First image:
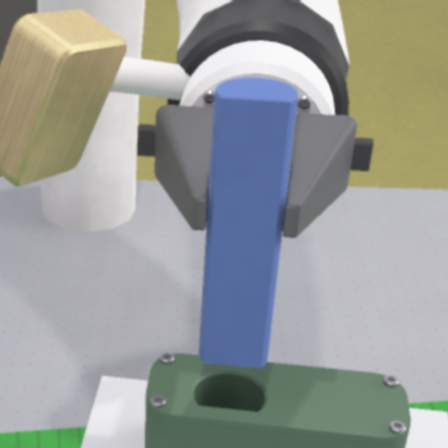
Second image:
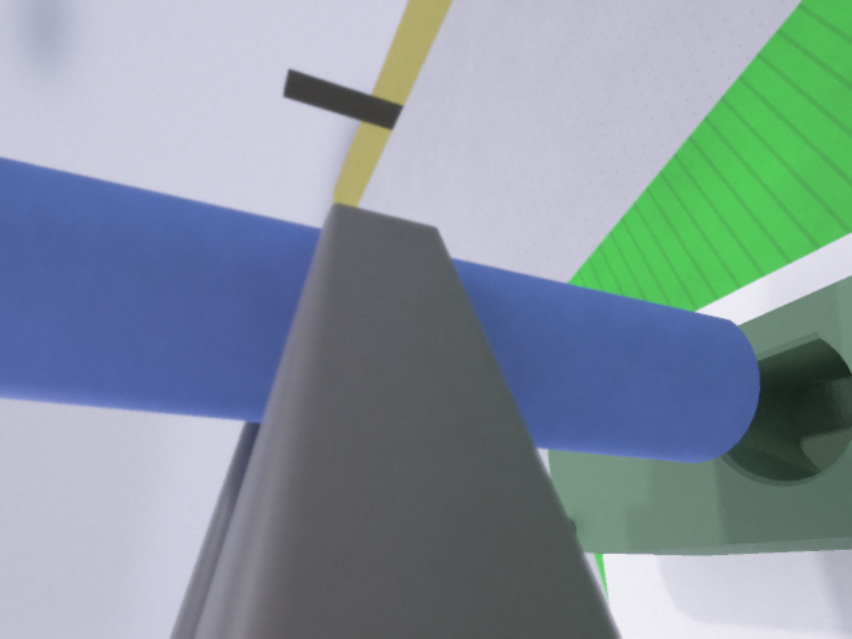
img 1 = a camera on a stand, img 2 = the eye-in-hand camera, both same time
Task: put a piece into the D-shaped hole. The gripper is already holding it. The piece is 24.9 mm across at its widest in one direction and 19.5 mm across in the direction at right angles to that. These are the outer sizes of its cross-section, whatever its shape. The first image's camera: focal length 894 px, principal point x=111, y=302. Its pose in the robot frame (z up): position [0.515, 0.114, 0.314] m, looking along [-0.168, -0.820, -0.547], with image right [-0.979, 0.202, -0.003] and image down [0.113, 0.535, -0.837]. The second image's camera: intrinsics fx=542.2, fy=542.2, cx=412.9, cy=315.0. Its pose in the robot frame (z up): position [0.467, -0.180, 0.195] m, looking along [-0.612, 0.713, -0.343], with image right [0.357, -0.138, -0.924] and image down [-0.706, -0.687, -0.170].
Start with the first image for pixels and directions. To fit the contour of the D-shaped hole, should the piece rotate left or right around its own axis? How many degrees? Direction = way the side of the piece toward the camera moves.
0.0°

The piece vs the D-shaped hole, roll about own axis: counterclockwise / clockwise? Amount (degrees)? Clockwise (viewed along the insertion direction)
0.0°

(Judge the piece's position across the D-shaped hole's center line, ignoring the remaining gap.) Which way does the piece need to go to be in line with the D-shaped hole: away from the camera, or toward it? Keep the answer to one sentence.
It needs to go away from the camera.

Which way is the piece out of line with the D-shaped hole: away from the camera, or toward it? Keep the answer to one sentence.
It is out of line toward the camera.
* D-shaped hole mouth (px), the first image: x=229, y=393
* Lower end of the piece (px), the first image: x=233, y=354
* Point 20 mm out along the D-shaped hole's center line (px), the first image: x=233, y=350
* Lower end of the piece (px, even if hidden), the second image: x=688, y=384
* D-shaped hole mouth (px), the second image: x=770, y=401
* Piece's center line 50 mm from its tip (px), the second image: x=403, y=338
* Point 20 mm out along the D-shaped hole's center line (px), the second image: x=683, y=387
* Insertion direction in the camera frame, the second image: [0.92, 0.17, 0.34]
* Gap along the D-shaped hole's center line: 18.6 mm
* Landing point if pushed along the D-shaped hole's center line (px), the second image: x=768, y=397
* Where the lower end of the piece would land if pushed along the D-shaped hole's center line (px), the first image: x=229, y=394

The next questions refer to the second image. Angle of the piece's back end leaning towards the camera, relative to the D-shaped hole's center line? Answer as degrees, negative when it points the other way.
0.2
